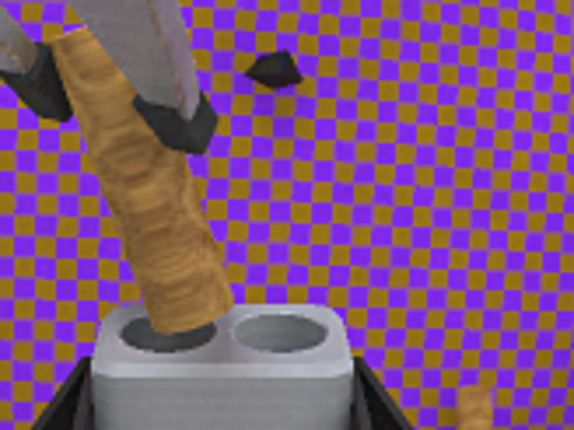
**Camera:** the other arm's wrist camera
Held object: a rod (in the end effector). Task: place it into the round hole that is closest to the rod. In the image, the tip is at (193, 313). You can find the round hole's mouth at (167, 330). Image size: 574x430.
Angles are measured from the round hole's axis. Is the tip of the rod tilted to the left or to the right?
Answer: The tip is tilted to the right.
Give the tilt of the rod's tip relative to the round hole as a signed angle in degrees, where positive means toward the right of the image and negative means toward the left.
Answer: +17.9°
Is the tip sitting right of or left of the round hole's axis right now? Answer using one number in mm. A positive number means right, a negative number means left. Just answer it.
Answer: +5.2
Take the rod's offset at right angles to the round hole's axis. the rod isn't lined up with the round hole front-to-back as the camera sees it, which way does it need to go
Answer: back, away from the camera
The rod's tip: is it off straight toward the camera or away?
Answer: Toward, by 4.8°.
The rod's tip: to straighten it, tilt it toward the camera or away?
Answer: Away, by 4.8°.
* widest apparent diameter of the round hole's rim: 94 px
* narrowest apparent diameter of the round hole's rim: 40 px
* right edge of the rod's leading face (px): (235, 299)
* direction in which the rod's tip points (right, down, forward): [0.31, 0.91, 0.29]
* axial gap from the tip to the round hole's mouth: 4.9 mm
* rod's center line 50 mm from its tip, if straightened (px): (191, 50)
